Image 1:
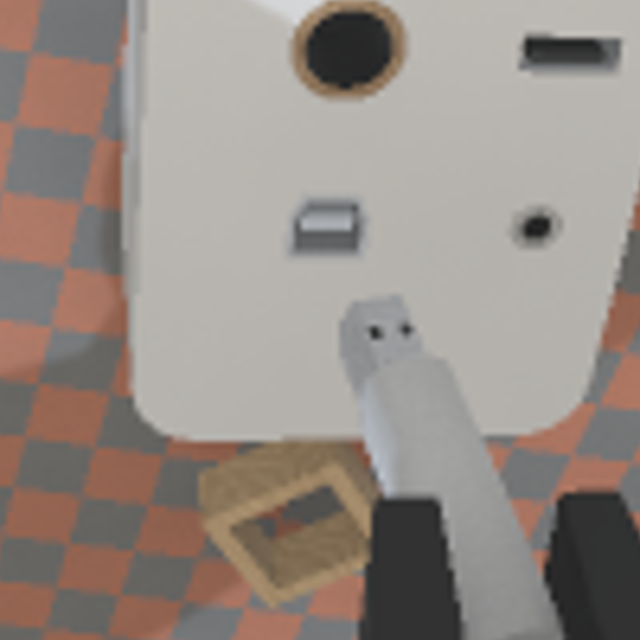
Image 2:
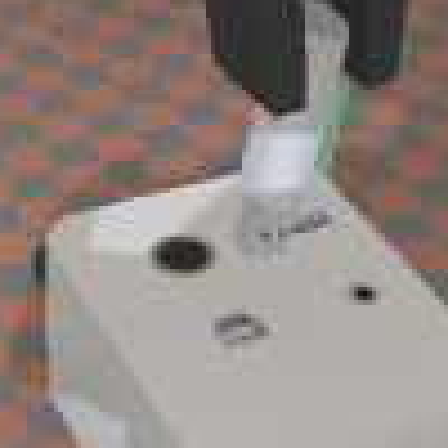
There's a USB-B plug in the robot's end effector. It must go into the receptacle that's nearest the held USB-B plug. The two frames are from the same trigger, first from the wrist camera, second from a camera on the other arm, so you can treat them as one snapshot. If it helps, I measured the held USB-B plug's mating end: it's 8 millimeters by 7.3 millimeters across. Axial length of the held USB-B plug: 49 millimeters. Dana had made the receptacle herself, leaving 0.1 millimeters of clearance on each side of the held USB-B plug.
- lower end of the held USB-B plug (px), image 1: (373, 320)
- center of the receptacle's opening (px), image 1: (328, 226)
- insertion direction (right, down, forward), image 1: [-0.04, -0.62, 0.78]
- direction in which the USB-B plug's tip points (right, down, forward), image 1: [-0.17, -0.67, 0.72]
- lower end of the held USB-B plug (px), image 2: (256, 246)
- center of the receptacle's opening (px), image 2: (239, 328)
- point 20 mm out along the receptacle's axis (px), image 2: (244, 241)
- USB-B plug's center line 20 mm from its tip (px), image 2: (280, 156)
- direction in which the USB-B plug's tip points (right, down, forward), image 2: [-0.17, 0.83, 0.53]
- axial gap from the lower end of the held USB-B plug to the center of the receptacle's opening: 18 mm
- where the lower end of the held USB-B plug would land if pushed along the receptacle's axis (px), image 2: (251, 325)
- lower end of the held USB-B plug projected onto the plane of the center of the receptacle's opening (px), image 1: (349, 227)
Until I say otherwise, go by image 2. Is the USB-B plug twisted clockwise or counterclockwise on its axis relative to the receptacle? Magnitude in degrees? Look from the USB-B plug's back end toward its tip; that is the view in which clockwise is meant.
counterclockwise, 3°
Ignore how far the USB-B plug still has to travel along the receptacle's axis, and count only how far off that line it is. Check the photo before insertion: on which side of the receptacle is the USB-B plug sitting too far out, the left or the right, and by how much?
The right, 2 mm
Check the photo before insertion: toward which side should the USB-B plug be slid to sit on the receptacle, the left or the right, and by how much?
The left, 2 mm
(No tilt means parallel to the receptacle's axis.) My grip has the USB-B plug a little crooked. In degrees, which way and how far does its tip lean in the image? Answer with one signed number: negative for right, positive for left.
9°
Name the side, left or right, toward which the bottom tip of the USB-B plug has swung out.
left
